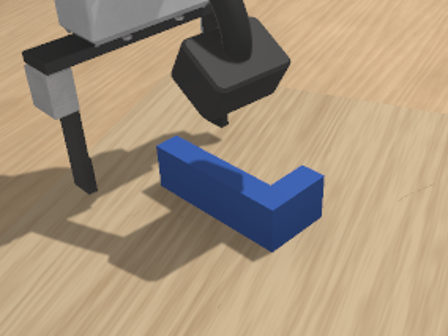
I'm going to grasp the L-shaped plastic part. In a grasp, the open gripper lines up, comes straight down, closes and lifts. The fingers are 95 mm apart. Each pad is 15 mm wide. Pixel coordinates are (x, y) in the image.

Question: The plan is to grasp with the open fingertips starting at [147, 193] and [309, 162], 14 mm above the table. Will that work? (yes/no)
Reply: yes
